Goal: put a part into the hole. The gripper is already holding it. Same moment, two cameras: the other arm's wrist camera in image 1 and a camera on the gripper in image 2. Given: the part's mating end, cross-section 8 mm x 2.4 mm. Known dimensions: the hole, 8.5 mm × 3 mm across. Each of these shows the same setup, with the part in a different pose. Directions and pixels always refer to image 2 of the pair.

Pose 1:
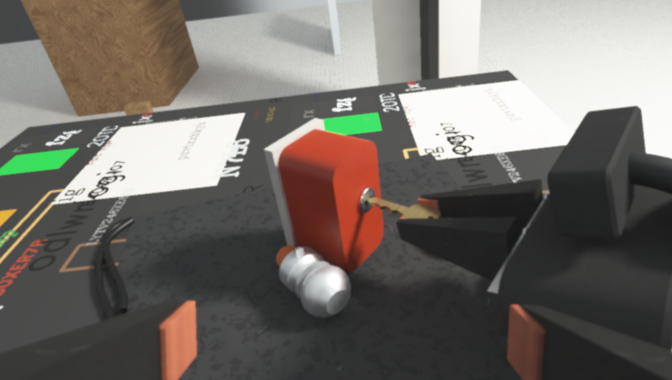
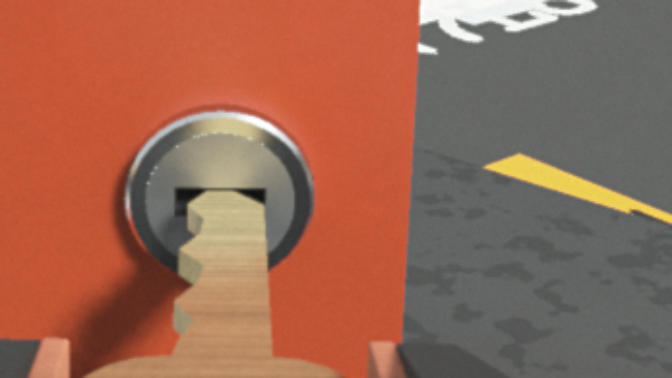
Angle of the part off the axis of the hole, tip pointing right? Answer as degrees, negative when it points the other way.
0
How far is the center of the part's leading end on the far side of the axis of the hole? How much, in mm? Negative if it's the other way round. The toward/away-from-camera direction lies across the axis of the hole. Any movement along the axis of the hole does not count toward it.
0
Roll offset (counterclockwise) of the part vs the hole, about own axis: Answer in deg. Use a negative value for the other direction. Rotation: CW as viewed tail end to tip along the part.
0
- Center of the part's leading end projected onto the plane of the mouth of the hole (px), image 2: [220, 202]
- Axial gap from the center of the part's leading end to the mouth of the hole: 0 mm

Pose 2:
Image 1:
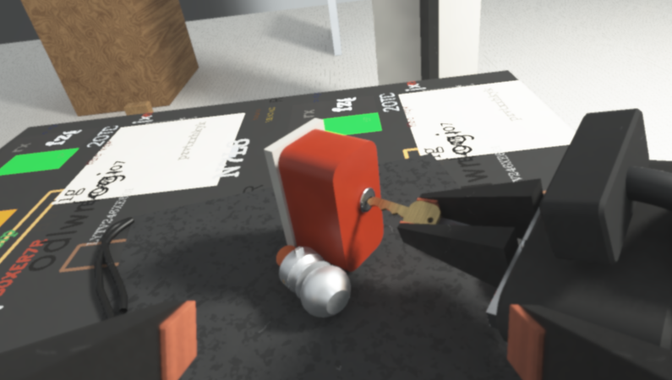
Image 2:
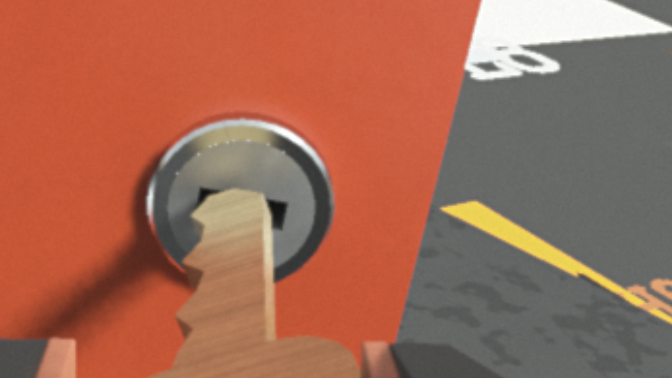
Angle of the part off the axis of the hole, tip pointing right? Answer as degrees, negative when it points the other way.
1
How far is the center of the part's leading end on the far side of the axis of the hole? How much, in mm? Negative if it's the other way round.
-1
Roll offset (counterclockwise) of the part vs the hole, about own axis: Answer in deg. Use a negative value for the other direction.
30
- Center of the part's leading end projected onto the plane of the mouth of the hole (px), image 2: [226, 196]
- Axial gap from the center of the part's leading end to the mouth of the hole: 2 mm

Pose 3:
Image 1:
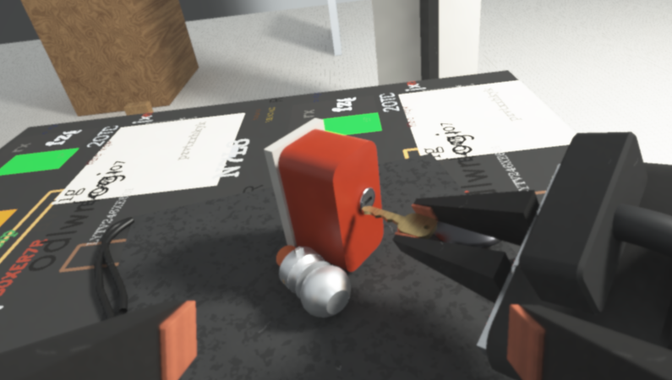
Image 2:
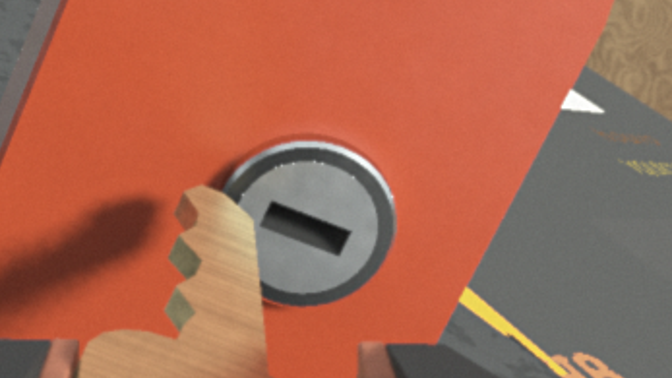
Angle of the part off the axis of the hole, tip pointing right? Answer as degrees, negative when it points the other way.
-1
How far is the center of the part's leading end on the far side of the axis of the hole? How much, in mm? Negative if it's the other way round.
-5
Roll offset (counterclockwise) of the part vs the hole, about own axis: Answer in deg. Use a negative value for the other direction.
-1
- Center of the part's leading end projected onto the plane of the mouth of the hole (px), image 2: [207, 187]
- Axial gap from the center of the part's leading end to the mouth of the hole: 3 mm
